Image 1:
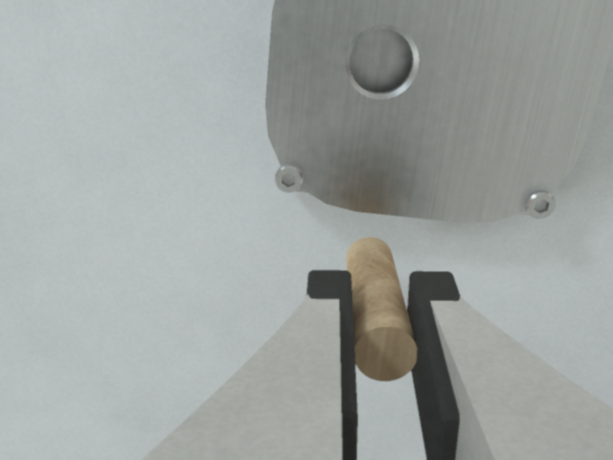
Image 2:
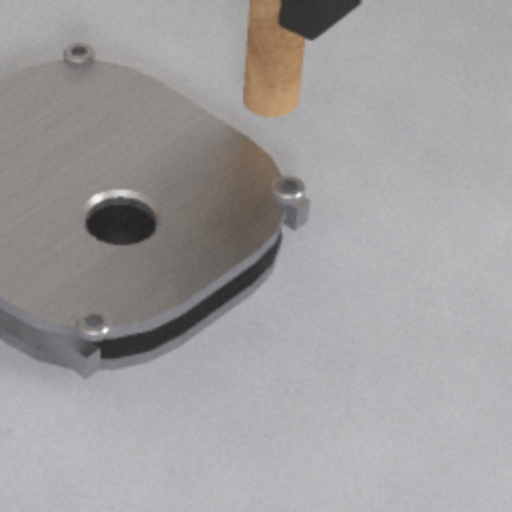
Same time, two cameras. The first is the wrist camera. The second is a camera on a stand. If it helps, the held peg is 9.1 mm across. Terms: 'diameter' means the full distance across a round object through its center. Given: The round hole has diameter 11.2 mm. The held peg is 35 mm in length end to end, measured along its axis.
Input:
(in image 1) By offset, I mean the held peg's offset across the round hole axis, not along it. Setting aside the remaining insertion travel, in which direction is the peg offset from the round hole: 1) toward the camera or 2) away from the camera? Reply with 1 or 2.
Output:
2

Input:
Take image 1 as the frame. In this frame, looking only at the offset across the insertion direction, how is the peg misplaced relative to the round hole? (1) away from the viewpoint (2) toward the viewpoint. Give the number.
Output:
1

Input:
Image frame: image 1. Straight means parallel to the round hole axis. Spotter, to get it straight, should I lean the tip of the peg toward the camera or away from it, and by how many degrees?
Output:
Toward the camera, 2°

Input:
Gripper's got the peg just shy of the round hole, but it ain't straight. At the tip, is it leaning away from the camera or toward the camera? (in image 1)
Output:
Away

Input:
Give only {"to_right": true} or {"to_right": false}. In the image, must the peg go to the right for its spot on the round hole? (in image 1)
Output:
{"to_right": true}

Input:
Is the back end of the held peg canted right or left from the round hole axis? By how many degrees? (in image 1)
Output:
1 degree right
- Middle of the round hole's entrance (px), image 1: [381, 62]
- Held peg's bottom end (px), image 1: [369, 258]
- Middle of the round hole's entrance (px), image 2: [121, 217]
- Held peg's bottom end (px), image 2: [270, 99]
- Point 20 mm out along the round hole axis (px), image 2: [125, 115]
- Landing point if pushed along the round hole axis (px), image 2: [270, 100]
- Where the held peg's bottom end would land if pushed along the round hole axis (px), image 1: [369, 257]
